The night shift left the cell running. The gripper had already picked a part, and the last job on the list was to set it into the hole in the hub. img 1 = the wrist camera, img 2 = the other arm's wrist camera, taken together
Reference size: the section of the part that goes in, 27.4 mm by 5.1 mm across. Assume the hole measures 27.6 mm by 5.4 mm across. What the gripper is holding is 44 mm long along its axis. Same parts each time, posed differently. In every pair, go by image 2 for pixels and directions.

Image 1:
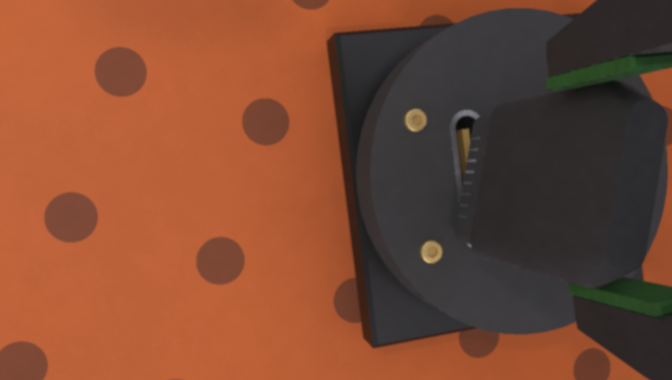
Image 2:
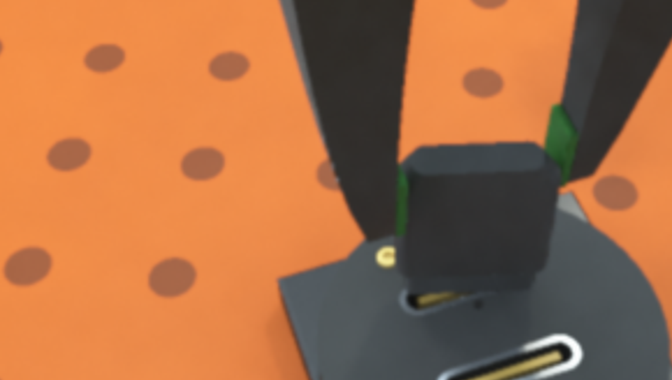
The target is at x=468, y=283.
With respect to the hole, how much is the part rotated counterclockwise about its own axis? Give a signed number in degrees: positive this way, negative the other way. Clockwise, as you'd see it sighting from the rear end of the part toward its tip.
-17
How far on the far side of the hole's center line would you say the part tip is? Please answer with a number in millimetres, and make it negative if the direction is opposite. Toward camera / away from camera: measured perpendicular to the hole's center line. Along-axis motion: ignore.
0
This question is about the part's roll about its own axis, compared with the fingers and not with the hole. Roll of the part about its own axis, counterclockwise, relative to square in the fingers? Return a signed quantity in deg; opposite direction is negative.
-17
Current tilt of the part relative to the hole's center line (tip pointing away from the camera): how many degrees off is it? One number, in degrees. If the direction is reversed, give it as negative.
3
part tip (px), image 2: x=469, y=282
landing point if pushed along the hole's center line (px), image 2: x=469, y=283

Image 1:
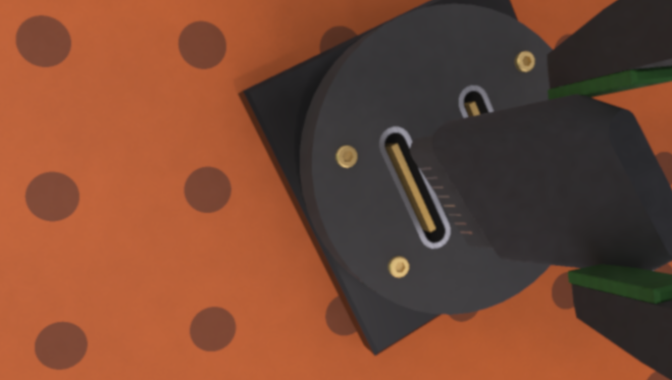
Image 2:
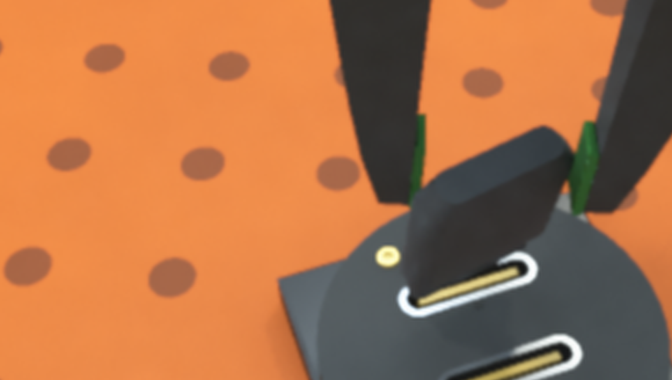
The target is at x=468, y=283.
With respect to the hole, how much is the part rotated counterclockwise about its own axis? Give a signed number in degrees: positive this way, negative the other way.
9
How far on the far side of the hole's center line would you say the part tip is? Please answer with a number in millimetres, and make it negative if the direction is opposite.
-2
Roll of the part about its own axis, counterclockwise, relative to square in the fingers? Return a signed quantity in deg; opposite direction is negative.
30
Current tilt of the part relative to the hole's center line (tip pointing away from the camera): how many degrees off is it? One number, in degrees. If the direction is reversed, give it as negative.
12
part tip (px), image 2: x=468, y=263
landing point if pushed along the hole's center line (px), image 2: x=466, y=292

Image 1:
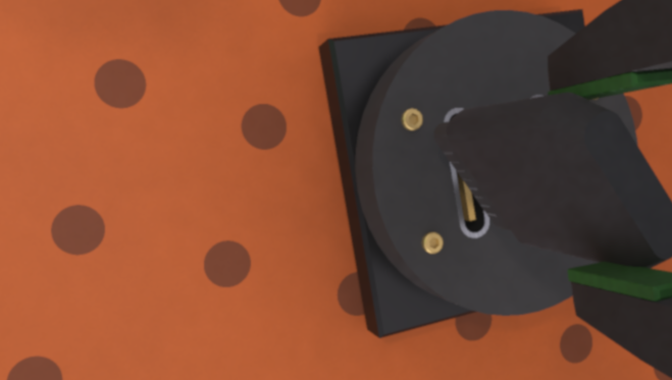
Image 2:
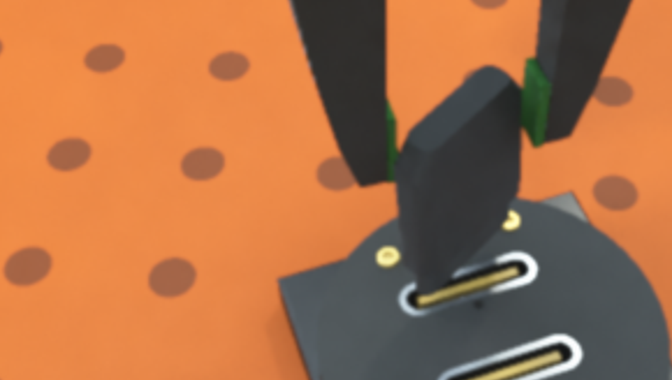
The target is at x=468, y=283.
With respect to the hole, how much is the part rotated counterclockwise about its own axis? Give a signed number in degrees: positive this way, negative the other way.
29
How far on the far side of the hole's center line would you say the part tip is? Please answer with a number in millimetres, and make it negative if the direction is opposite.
3
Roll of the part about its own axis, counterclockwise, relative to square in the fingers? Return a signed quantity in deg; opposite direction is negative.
31
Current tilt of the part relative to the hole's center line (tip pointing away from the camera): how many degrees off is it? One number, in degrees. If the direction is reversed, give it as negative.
0
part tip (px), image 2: x=463, y=251
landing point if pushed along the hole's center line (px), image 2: x=461, y=272

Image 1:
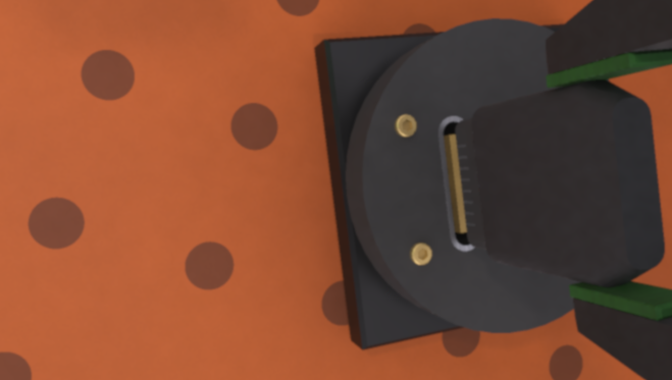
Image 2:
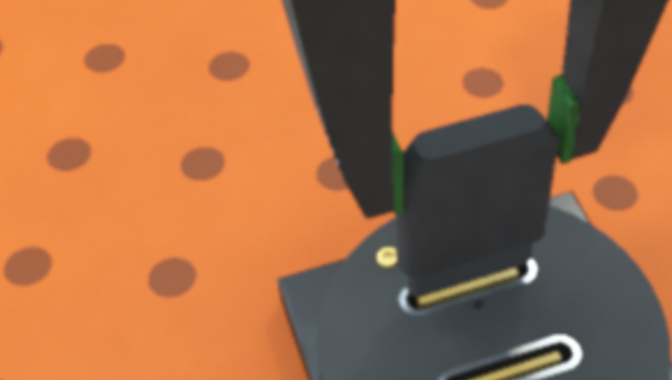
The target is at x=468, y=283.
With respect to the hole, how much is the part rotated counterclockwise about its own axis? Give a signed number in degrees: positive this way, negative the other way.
0
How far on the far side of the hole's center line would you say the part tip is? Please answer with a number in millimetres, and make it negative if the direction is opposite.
0
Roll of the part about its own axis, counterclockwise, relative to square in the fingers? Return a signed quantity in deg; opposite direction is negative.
0
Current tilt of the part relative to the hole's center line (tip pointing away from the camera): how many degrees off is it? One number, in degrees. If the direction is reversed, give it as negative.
0
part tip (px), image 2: x=469, y=270
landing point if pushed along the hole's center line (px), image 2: x=468, y=283

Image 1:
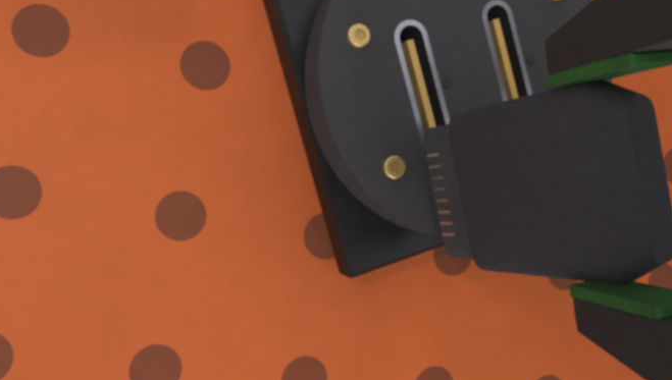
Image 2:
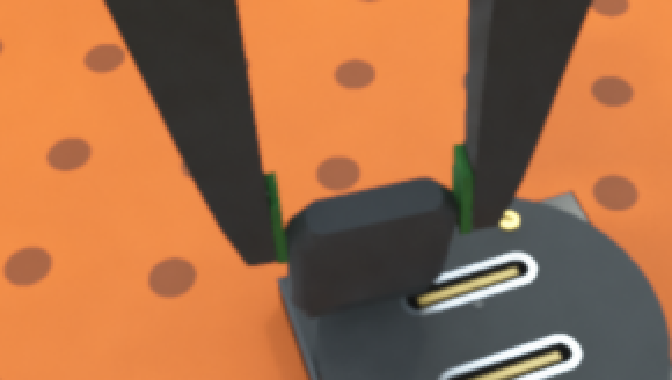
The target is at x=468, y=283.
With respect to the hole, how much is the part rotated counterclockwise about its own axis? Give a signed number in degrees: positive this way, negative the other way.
-4
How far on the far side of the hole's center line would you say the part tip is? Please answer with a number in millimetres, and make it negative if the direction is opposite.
-4
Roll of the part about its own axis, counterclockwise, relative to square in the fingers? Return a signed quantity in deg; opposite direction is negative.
4
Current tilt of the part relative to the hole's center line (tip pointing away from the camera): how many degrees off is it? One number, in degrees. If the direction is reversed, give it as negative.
13
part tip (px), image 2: x=365, y=294
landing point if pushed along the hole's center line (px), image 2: x=365, y=301
